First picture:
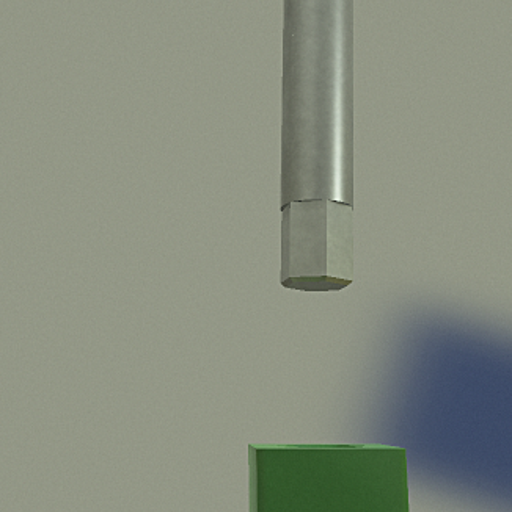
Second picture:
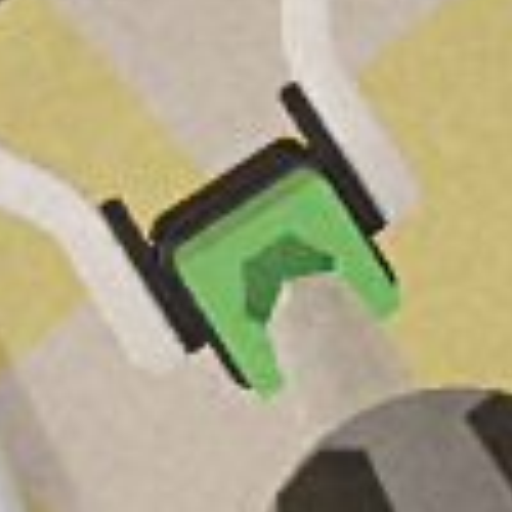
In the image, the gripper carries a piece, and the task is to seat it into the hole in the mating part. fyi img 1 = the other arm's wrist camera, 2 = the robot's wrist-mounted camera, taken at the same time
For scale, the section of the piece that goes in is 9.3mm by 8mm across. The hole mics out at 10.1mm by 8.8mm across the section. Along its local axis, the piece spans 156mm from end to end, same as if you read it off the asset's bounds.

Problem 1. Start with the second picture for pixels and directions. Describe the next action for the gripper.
Turn the piece 23° counterclockwise, as seen from its tail end. Then push it straight in.
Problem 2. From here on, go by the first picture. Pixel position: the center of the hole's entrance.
(321, 446)
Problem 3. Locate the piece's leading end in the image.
(316, 286)
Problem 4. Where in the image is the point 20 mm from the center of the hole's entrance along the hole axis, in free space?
(316, 282)
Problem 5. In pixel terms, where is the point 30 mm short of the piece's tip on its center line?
(317, 63)
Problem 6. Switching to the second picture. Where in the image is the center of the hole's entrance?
(291, 287)
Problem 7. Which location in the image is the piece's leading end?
(316, 318)
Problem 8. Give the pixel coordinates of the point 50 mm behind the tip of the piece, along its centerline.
(381, 449)
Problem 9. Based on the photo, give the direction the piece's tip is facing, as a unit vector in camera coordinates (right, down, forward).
[-0.11, 0.02, 0.99]
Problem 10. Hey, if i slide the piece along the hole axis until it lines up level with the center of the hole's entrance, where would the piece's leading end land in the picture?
(292, 286)
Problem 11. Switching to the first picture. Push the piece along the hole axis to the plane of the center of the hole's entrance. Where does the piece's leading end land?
(320, 446)
